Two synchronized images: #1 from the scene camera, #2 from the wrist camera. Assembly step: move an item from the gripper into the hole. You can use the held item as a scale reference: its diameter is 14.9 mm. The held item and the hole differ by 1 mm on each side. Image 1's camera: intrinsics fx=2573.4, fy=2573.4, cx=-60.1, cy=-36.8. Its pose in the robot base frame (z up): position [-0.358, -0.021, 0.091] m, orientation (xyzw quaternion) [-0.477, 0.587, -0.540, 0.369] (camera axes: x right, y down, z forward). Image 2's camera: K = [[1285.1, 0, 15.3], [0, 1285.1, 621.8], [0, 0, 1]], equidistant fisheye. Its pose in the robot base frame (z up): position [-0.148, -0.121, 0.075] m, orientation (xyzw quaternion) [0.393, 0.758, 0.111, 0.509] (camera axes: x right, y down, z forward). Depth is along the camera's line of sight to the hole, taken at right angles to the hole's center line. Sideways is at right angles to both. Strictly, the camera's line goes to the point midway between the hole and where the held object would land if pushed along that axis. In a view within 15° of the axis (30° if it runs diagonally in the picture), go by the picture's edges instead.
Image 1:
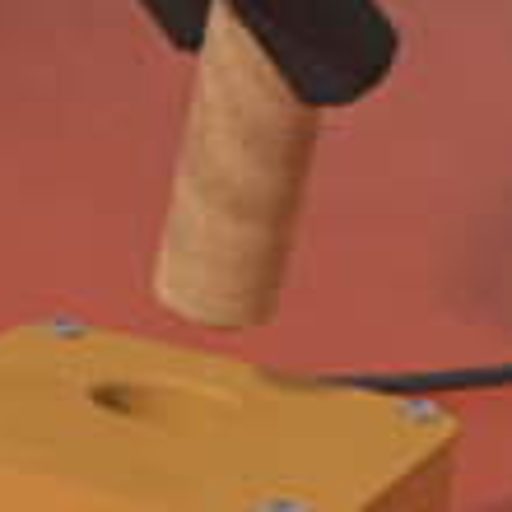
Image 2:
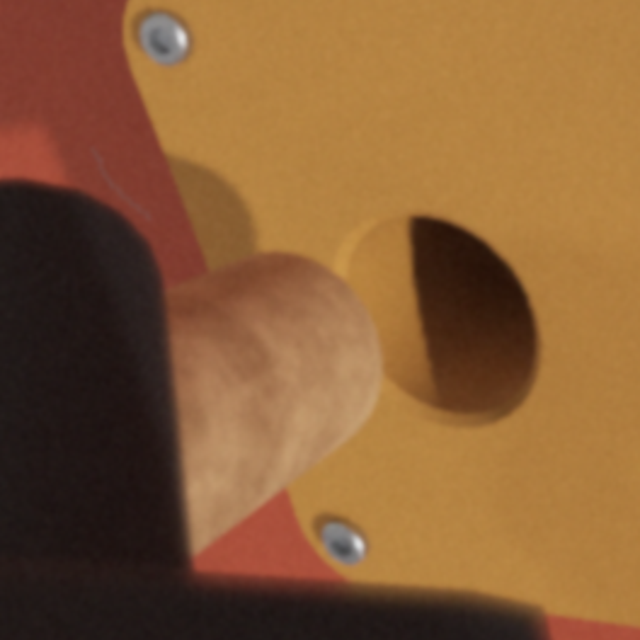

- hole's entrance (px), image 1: (164, 399)
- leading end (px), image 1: (214, 299)
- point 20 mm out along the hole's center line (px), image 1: (180, 234)
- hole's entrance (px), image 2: (432, 321)
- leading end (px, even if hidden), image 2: (290, 350)
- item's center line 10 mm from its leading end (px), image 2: (222, 390)
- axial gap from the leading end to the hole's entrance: 12.0 mm
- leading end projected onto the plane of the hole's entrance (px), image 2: (376, 283)
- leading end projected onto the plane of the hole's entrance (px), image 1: (204, 397)
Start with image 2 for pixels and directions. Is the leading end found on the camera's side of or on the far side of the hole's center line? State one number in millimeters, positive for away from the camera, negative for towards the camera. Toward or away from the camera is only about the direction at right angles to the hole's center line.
1.9
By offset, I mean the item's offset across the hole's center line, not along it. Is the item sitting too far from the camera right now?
Yes
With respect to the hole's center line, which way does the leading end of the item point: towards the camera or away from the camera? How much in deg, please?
15° away
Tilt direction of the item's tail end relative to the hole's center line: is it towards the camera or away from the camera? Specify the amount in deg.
15° towards
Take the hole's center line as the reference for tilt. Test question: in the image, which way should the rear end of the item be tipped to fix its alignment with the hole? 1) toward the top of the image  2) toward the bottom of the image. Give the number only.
2
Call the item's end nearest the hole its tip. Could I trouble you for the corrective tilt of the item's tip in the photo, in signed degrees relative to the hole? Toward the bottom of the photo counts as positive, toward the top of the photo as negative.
-4°
